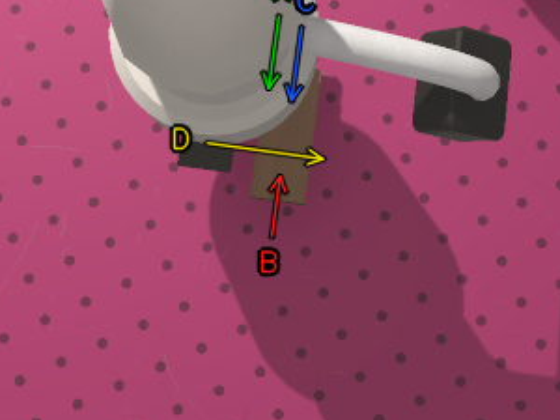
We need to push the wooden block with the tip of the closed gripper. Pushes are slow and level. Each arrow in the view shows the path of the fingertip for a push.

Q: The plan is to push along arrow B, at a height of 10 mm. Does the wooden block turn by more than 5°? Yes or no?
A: No
